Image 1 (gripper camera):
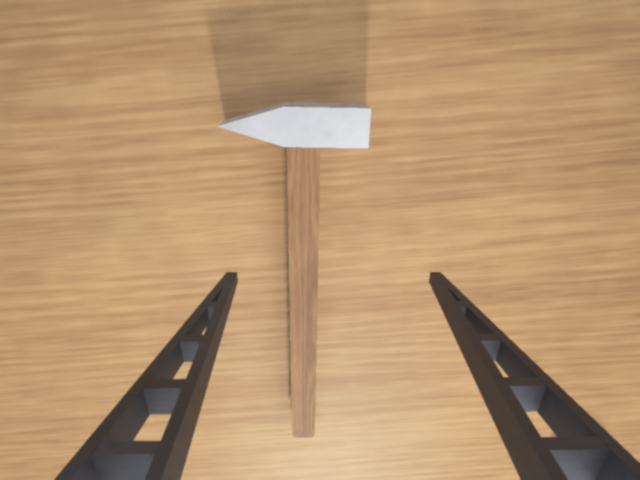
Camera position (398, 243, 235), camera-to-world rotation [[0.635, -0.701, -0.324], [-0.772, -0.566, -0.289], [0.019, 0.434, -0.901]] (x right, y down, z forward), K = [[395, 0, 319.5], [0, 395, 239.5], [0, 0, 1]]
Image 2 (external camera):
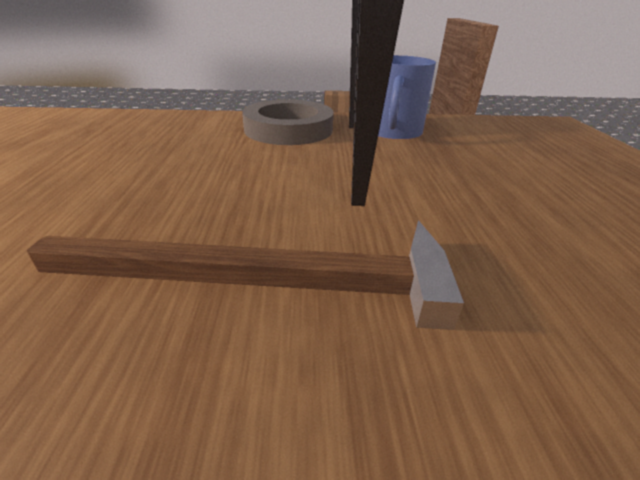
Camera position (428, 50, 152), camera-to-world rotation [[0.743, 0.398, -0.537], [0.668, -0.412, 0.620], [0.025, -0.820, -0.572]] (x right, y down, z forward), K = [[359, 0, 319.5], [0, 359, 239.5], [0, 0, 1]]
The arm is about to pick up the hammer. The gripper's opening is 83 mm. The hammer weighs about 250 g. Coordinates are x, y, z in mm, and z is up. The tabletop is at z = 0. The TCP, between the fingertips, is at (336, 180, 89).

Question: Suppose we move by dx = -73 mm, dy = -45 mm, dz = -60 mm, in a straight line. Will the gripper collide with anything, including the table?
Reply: No

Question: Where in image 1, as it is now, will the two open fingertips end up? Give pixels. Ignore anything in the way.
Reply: (245, 340) and (371, 340)

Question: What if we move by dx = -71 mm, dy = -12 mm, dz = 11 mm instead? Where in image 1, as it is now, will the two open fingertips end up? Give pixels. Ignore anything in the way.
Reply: (169, 404) and (345, 403)

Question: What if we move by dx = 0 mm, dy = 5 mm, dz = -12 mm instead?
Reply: (233, 257) and (415, 257)

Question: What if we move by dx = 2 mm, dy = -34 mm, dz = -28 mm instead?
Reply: (304, 282) and (463, 282)

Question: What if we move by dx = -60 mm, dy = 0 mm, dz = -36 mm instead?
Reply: (187, 315) and (335, 315)
